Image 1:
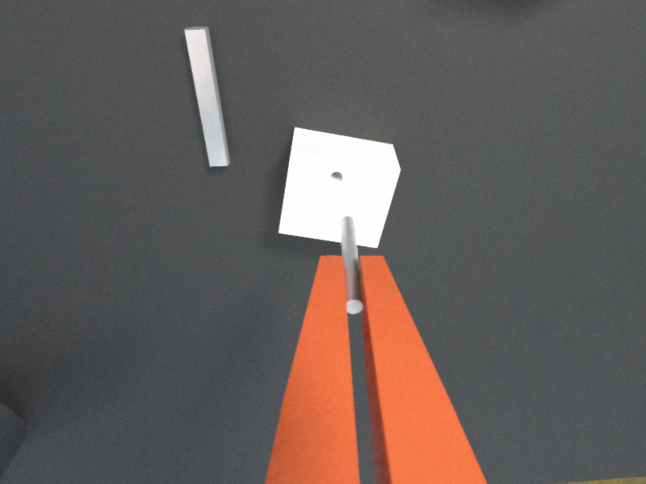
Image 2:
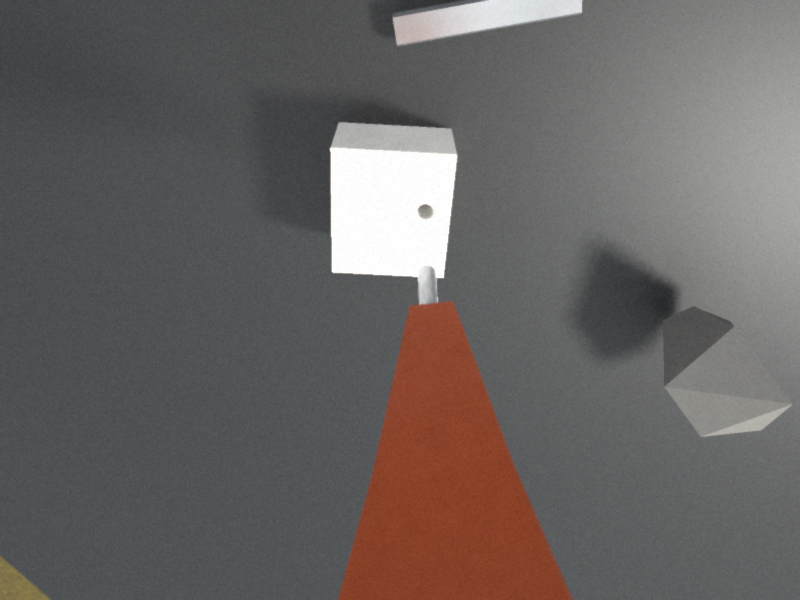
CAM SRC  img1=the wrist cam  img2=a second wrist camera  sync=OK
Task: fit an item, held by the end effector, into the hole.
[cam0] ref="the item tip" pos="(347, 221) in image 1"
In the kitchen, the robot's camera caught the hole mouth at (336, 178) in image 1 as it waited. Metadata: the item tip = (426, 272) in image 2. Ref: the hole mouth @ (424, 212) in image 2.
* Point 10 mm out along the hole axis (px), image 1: (336, 189)
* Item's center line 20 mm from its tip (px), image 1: (349, 254)
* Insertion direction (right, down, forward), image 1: [0.00, -0.56, 0.83]
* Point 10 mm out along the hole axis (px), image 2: (425, 225)
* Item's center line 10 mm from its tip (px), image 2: (427, 291)
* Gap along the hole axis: 34 mm
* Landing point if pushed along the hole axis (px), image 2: (423, 221)
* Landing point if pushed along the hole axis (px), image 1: (344, 179)
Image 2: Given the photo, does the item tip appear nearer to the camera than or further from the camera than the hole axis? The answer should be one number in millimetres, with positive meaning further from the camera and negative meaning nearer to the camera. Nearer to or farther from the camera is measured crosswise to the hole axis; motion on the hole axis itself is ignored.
3
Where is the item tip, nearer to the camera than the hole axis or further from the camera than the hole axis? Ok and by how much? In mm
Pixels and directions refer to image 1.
1 mm further
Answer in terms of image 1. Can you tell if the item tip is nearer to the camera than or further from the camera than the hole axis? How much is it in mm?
1 mm further
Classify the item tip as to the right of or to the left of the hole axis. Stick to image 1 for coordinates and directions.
Right
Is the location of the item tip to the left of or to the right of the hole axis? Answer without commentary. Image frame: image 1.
Right
